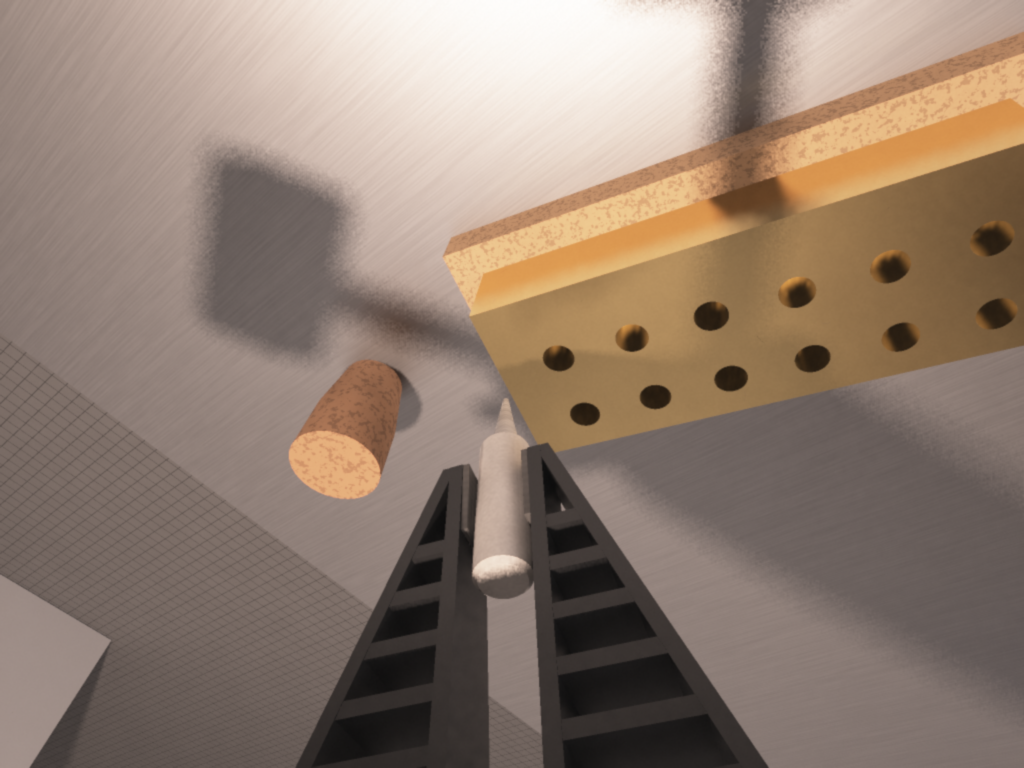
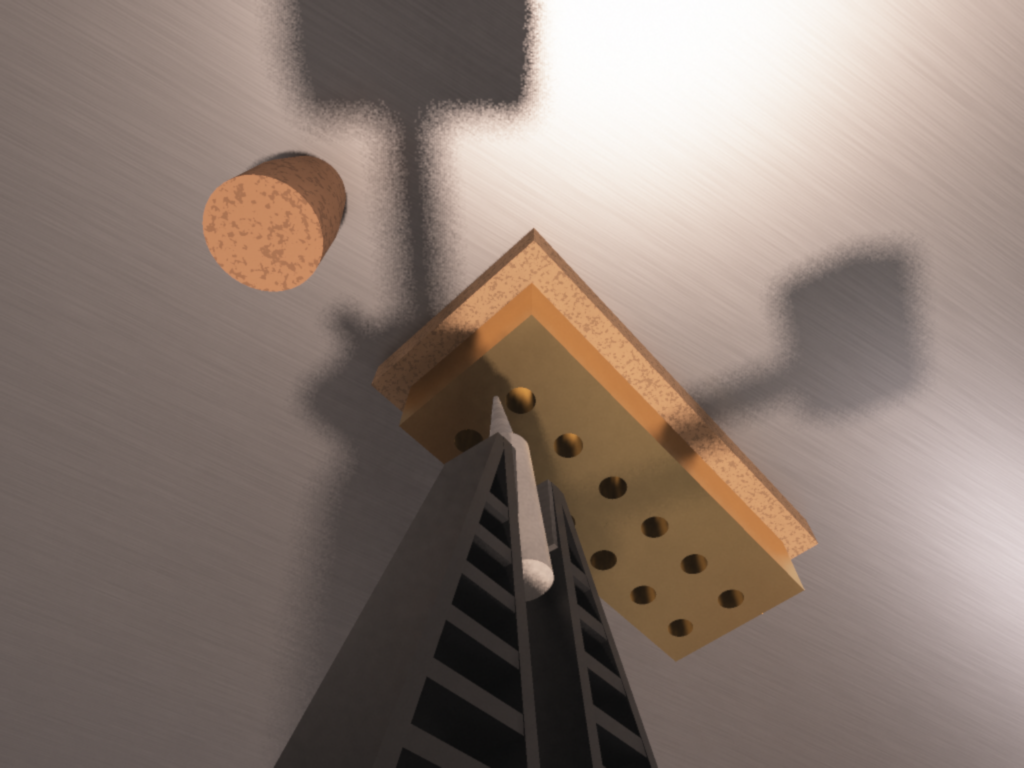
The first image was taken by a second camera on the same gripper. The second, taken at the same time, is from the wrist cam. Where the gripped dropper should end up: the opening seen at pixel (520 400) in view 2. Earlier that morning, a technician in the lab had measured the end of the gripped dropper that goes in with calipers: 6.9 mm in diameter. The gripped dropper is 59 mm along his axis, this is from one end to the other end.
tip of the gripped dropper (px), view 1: (505, 400)
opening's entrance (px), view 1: (558, 358)
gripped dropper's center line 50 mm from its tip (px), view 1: (503, 545)
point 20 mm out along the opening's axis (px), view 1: (551, 406)
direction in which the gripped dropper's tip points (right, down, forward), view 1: [0.00, -0.54, 0.84]
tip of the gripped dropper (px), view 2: (496, 398)
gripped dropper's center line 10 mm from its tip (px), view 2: (499, 422)
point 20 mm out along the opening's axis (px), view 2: (519, 440)
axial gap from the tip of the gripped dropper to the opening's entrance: 16.8 mm
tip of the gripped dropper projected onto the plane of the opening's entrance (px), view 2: (498, 367)
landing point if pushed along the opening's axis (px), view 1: (514, 361)
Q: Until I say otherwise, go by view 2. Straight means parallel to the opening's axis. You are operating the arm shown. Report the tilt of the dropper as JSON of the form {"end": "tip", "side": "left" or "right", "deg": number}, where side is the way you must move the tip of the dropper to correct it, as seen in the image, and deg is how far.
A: {"end": "tip", "side": "right", "deg": 7.6}
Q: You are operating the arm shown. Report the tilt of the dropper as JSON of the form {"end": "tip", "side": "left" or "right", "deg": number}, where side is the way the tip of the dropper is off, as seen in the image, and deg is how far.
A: {"end": "tip", "side": "left", "deg": 7.6}
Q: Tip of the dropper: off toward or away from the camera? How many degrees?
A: Toward, 5.1°
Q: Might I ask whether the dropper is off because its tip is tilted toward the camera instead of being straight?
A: Yes
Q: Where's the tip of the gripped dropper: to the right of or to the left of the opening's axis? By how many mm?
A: left, 6.5 mm
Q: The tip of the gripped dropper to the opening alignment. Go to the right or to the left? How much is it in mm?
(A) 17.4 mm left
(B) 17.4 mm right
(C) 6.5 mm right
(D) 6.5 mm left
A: C
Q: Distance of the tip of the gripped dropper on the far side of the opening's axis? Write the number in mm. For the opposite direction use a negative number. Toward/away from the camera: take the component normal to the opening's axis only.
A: -10.1
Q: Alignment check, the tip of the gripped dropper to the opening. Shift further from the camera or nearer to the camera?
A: further
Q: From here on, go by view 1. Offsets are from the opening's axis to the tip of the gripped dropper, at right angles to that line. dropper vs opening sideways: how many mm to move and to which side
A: 11.5 mm, right
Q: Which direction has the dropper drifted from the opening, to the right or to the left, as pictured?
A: It has drifted to the left.
